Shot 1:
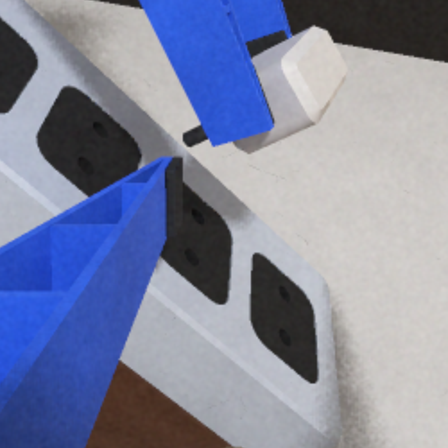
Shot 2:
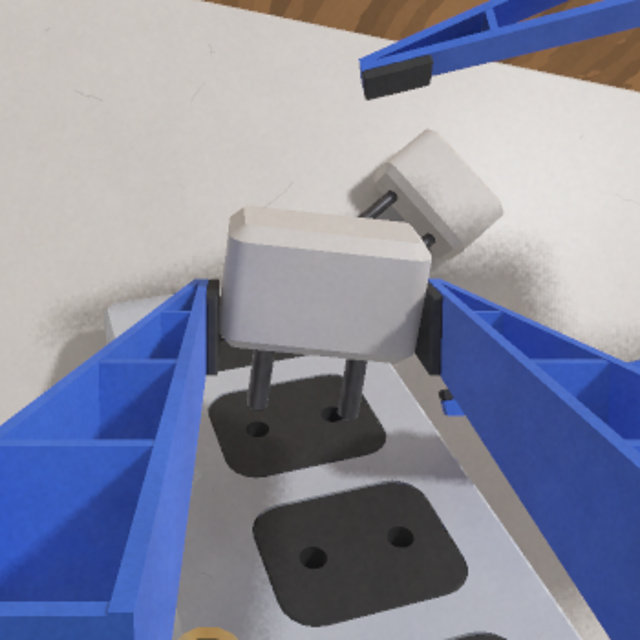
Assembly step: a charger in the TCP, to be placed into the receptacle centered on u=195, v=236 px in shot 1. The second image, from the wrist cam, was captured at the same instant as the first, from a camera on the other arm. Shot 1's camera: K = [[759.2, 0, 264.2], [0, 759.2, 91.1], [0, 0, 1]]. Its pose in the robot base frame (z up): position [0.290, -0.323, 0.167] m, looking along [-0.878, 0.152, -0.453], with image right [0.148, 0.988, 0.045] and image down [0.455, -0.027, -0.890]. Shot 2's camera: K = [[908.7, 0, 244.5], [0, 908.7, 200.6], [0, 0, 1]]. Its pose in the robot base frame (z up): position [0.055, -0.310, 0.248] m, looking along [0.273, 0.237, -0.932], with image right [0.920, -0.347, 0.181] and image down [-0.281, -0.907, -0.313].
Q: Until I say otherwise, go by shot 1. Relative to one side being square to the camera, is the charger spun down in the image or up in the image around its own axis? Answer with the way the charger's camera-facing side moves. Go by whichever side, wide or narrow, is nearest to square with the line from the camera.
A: down

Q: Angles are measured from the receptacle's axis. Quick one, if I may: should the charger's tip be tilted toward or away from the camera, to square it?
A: Toward

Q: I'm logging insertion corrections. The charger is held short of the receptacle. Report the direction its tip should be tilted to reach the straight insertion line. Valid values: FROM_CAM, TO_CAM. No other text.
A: TO_CAM

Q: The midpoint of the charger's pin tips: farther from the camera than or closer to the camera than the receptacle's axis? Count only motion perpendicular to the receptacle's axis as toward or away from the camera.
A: closer

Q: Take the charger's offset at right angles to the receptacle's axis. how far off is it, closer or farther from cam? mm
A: closer, 3 mm

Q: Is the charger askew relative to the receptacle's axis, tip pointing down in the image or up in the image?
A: up

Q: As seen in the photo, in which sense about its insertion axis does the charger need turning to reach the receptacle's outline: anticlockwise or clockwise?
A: anticlockwise
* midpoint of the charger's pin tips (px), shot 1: (199, 127)
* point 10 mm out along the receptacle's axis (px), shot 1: (220, 217)
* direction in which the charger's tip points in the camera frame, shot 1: [-0.82, 0.40, 0.41]
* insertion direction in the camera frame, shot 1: [-0.75, 0.59, 0.31]
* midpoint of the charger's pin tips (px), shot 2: (302, 411)
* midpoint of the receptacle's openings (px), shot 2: (295, 421)
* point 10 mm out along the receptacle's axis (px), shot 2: (295, 388)
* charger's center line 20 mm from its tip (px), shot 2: (315, 322)
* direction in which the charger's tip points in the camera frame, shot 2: [-0.12, 0.95, 0.28]
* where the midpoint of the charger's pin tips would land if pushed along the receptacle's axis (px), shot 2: (301, 495)
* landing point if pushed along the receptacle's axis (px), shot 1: (141, 173)
